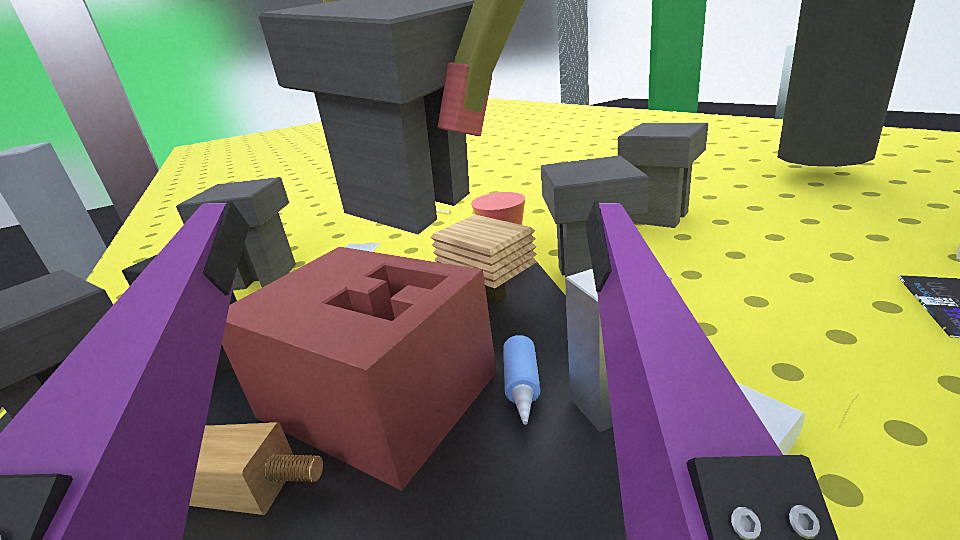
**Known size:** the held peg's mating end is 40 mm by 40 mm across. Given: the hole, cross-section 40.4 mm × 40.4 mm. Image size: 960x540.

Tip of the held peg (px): (408, 203)
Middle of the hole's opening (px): (387, 288)
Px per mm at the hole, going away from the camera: 1.0
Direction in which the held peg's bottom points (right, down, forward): [0.03, 0.81, 0.59]
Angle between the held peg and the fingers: 24°
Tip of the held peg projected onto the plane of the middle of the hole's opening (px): (422, 271)
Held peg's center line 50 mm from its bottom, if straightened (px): (384, 84)
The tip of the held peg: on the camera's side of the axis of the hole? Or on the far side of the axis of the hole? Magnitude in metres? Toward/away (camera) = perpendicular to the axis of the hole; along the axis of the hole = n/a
Far side, 0.0095 m
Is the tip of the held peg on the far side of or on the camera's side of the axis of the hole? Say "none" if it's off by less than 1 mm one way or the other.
Far side
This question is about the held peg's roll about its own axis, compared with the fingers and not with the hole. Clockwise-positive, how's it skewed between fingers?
-6°
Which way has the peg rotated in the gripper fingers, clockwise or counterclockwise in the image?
Counterclockwise
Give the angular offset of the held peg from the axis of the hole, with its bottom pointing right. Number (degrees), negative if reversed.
-2
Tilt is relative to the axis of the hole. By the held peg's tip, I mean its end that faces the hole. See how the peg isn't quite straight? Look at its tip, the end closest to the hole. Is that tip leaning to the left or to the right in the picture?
Left
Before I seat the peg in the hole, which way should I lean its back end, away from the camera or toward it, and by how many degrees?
Away from the camera, by 11 degrees.
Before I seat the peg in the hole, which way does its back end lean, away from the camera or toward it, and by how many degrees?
Toward the camera, by 11 degrees.
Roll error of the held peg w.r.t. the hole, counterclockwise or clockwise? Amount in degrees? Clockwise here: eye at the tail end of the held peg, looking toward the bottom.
0°
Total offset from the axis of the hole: 0.0198 m
